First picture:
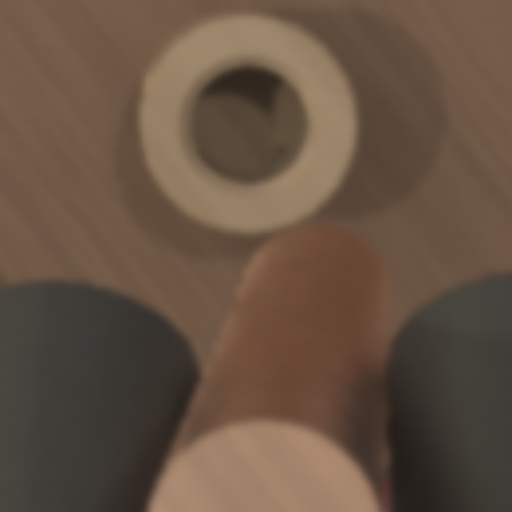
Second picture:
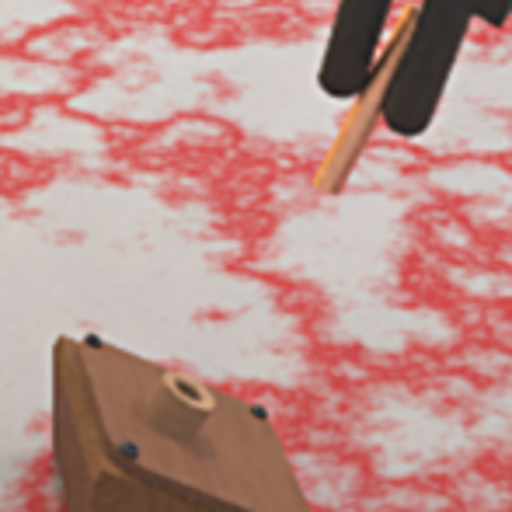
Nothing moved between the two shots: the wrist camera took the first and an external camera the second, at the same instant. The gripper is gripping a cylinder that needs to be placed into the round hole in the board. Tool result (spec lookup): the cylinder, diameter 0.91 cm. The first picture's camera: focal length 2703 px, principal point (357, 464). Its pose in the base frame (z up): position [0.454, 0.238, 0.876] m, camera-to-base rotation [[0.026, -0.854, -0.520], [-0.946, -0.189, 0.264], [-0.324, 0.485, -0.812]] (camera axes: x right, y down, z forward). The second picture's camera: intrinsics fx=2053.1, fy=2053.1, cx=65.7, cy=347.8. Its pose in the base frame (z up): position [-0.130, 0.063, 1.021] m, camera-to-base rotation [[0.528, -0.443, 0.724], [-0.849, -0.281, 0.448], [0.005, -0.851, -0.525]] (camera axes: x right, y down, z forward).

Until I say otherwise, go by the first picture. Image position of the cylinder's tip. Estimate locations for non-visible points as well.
(316, 298)
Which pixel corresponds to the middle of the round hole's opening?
(250, 126)
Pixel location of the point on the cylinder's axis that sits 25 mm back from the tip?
(300, 373)
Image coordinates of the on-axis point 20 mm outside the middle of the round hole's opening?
(262, 147)
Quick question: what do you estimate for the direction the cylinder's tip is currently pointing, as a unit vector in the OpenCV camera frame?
[0.02, -0.21, 0.98]
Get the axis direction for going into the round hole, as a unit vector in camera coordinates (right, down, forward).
[-0.09, -0.21, 0.97]
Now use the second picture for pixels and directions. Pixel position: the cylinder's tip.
(326, 187)
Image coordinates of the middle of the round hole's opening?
(190, 389)
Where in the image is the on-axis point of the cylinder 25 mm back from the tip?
(365, 114)
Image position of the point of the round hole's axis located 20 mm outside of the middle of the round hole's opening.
(223, 340)
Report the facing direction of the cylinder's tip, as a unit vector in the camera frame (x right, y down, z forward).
[-0.41, 0.83, 0.36]
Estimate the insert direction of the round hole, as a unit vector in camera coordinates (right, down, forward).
[-0.50, 0.78, 0.38]
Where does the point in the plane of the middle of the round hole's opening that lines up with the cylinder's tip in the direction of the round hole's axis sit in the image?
(186, 392)
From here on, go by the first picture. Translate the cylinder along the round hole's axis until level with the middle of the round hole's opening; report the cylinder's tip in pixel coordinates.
(251, 165)
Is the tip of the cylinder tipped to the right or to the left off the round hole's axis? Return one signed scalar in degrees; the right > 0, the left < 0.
6
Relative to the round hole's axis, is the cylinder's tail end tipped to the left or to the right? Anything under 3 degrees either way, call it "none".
Left
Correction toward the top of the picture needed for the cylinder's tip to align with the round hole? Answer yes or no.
Yes
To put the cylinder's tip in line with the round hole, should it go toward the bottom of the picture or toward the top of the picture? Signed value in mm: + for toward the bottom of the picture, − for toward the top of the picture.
-3.5
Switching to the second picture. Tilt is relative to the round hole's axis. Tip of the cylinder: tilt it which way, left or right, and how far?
6° to the left
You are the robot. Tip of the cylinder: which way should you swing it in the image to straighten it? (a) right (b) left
b
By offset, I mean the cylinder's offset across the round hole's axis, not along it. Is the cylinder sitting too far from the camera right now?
No
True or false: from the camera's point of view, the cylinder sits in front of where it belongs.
True
